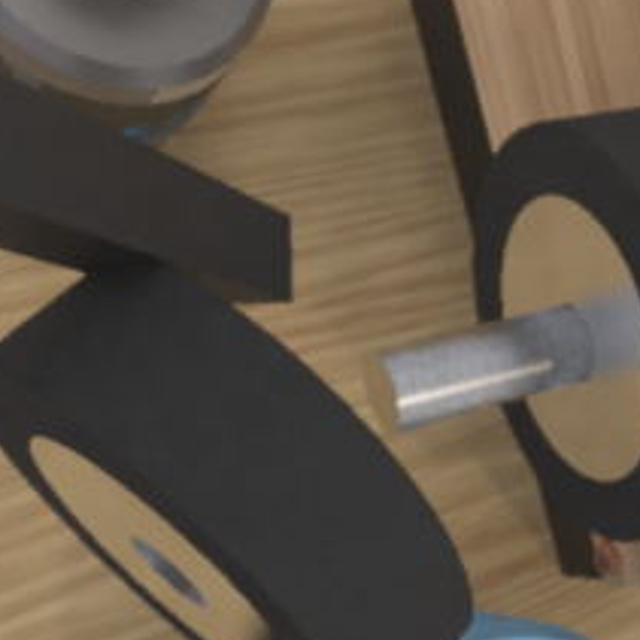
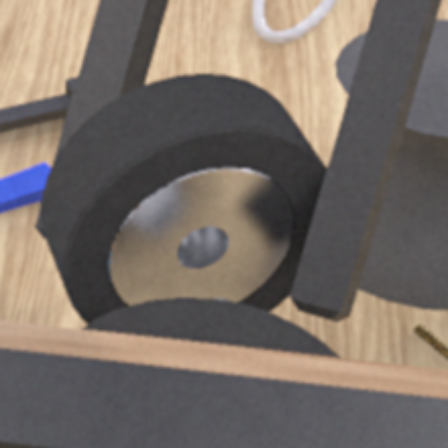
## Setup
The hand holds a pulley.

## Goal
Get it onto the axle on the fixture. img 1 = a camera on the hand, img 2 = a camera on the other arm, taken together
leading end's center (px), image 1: (288, 462)
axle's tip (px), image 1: (380, 392)
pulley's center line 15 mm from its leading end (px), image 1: (185, 557)
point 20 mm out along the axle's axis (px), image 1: (210, 434)
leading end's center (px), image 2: (203, 248)
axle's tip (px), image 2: (220, 320)
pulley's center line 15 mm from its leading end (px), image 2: (177, 198)
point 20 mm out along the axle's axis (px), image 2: (230, 252)
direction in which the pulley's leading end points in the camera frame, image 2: [0.27, 0.66, -0.70]
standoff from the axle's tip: 14.1 mm
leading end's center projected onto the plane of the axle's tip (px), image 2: (194, 296)
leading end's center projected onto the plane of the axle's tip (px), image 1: (407, 430)
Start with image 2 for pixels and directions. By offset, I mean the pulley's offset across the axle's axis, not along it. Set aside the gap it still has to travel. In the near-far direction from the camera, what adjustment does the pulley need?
Move it farther from the camera.
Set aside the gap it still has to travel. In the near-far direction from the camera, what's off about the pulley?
It's too near the camera.
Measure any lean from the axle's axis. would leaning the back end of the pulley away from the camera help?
yes
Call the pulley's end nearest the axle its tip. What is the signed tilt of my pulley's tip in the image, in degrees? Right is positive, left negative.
26°
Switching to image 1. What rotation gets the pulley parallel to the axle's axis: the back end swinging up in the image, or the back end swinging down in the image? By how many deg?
up, 26 degrees
